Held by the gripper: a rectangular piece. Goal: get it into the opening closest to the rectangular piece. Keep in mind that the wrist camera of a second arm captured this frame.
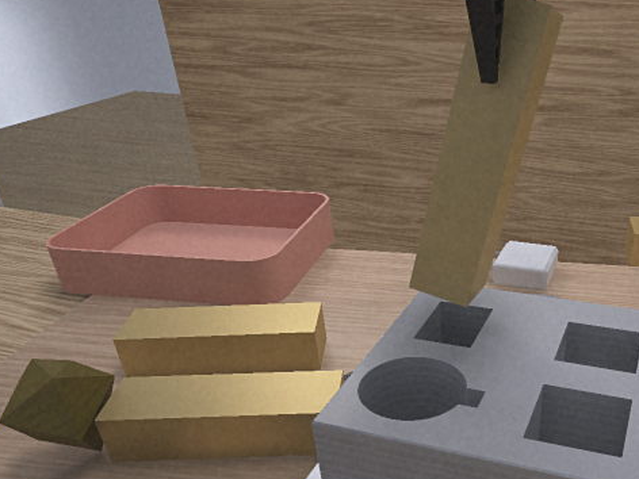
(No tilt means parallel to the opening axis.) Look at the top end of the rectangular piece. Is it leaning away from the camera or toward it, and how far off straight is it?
Away from the camera, 7 degrees

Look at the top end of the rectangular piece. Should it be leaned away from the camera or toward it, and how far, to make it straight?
Toward the camera, 7 degrees

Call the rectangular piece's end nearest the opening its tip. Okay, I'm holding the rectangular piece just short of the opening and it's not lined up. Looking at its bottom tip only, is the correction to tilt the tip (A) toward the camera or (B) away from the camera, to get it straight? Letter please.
B

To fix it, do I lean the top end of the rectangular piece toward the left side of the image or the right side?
Left side

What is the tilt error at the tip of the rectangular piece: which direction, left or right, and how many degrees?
Left, 15°

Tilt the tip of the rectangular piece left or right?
Right

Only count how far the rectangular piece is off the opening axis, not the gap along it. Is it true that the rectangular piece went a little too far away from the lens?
Yes

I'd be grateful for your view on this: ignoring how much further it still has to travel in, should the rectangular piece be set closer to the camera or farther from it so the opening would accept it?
closer

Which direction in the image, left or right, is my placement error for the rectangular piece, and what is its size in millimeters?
Left, 2 mm

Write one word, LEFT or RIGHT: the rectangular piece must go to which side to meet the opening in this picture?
RIGHT
